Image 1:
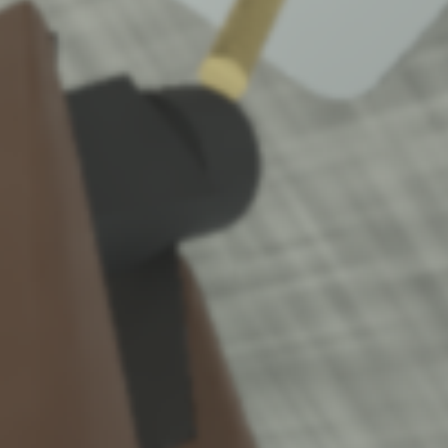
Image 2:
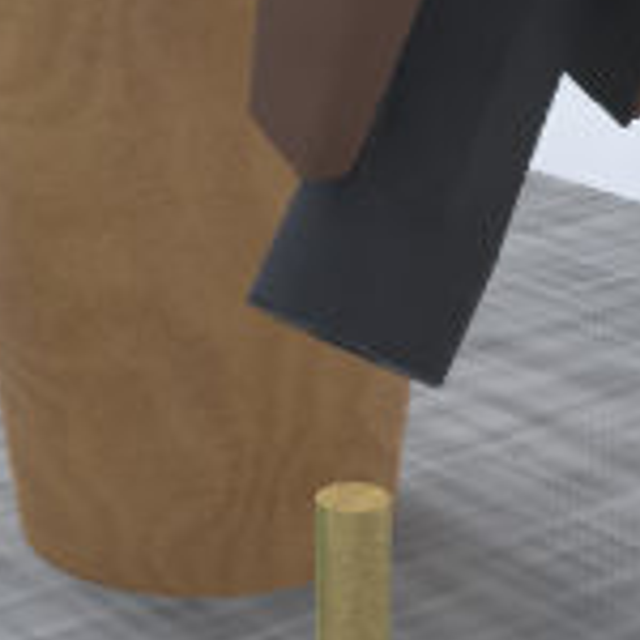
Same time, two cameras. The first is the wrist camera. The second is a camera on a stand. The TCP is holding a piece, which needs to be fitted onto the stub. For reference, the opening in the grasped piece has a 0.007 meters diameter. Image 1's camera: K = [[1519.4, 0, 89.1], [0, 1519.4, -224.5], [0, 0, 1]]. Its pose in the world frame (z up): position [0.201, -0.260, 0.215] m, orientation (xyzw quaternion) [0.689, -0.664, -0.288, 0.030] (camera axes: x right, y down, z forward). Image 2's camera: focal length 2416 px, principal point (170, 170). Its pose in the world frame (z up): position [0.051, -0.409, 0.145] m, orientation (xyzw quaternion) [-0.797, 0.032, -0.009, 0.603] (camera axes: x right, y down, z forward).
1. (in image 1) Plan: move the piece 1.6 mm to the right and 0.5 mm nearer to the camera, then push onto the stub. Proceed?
No. That move goes the wrong way. Tilt the piece's tail end 26 deg to the right and 21 deg further from the camera, pivoting on its leading end. Shift the piece 1.6 mm to the left and 0.5 mm nearer to the camera. Then guide it straight on.
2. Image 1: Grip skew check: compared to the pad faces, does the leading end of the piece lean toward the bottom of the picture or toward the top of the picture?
down
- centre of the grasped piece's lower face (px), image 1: (198, 157)
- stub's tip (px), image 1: (222, 78)
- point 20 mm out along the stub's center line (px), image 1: (175, 175)
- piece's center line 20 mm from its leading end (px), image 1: (102, 177)
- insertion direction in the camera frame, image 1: [0.36, -0.42, 0.83]
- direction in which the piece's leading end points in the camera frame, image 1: [0.60, 0.09, 0.79]
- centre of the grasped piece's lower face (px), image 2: (342, 345)
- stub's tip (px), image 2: (352, 497)
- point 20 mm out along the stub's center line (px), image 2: (352, 282)
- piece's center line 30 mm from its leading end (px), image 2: (483, 31)
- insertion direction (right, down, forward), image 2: [0.02, 0.96, 0.27]
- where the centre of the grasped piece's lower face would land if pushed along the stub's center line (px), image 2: (343, 504)
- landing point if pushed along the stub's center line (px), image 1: (232, 86)
